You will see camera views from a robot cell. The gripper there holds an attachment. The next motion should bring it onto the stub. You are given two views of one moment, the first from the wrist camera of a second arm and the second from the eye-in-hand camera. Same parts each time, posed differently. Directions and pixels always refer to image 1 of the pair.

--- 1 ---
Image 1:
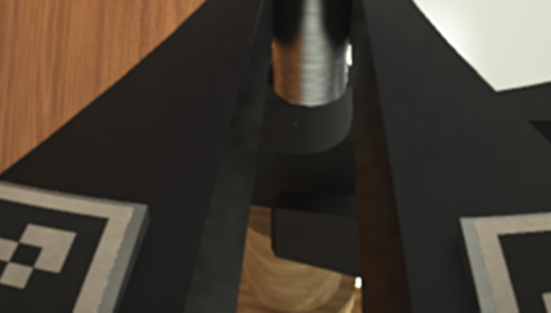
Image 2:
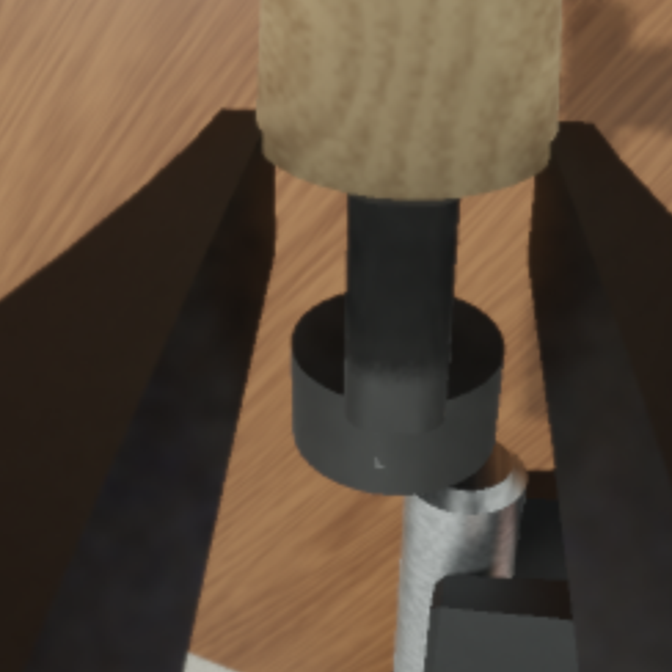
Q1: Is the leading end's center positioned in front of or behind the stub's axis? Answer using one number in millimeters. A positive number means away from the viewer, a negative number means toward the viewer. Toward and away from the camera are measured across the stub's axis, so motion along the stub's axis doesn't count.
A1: 9.6

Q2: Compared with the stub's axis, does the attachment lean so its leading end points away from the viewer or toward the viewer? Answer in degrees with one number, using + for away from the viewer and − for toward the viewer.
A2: 0

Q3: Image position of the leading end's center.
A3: [298, 72]

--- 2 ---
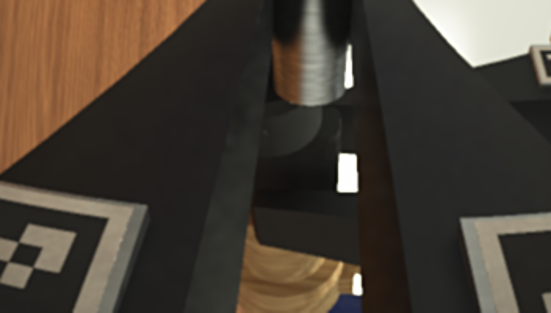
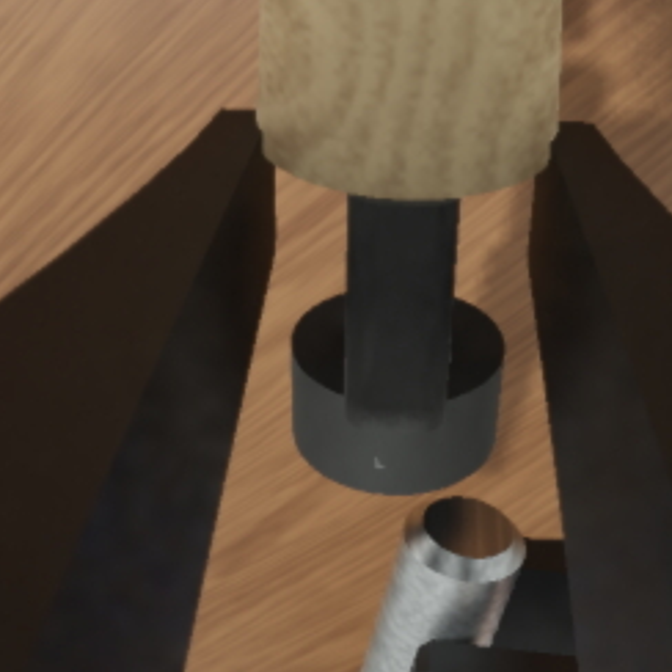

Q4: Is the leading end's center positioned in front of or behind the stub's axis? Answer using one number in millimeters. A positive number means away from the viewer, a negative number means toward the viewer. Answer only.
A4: 11.6

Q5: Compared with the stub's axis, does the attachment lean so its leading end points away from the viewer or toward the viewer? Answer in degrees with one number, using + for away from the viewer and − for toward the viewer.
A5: -9

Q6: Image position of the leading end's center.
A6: [266, 77]

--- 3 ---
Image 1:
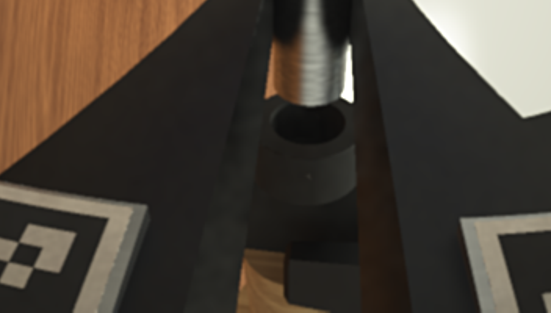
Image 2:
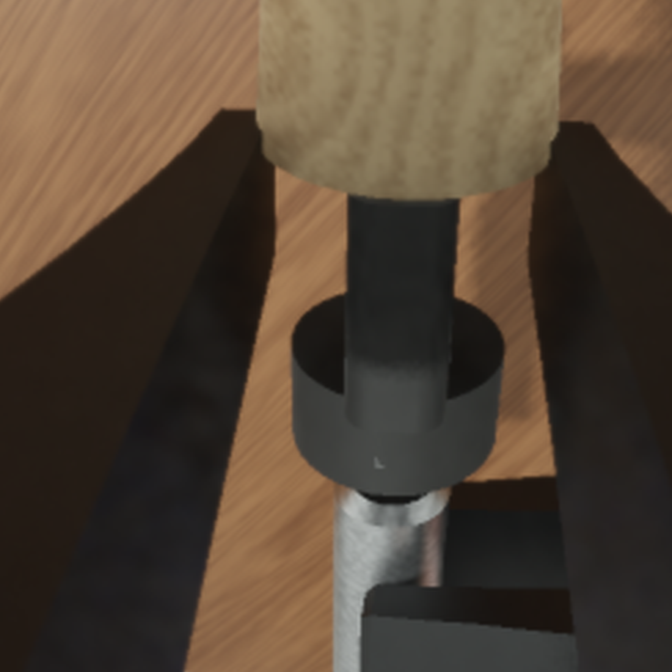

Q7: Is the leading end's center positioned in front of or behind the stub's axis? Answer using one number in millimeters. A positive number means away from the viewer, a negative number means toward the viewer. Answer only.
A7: 0.0

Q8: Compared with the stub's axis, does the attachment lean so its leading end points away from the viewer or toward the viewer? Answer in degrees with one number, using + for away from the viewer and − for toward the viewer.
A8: 0

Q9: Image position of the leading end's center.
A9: [307, 120]

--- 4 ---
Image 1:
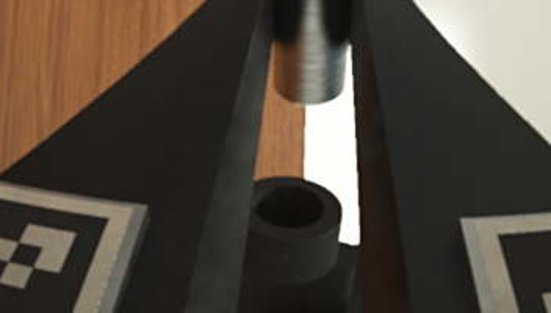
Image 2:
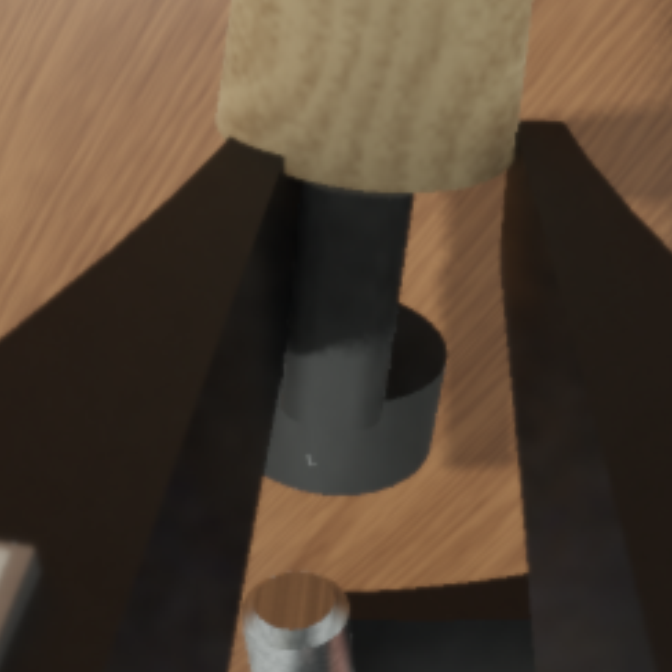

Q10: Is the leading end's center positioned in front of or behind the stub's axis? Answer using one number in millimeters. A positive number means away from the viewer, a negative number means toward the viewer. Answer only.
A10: -6.3

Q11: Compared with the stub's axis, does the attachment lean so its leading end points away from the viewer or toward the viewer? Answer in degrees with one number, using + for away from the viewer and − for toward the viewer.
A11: 9

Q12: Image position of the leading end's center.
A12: [288, 205]
